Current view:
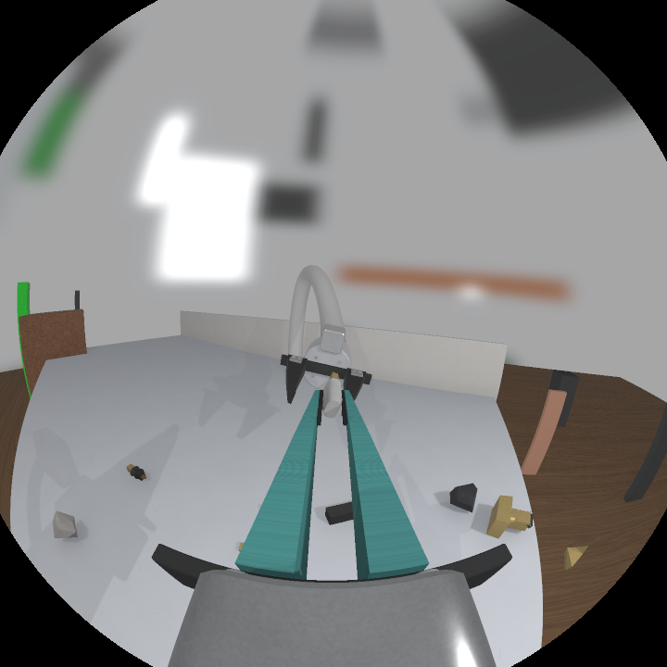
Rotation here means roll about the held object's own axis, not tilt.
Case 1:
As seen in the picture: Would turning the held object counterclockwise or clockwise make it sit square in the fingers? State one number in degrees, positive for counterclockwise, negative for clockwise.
25
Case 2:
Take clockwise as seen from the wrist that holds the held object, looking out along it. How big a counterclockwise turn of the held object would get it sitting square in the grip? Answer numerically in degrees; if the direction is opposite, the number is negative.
25
